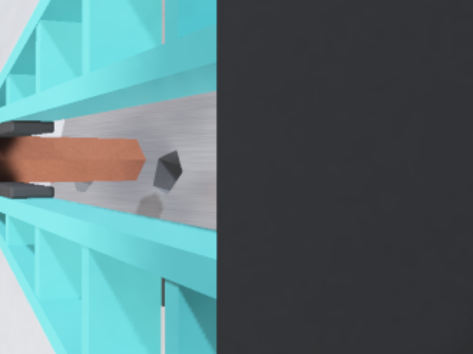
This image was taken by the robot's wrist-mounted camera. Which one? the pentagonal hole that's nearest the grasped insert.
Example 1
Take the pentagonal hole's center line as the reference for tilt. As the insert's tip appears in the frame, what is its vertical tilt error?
Tip tilted up
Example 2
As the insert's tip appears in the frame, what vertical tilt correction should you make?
Tip tilted down
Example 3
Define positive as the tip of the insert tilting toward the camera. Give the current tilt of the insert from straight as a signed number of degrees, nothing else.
-6
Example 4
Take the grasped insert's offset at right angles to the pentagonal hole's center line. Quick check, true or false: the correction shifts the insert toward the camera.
False
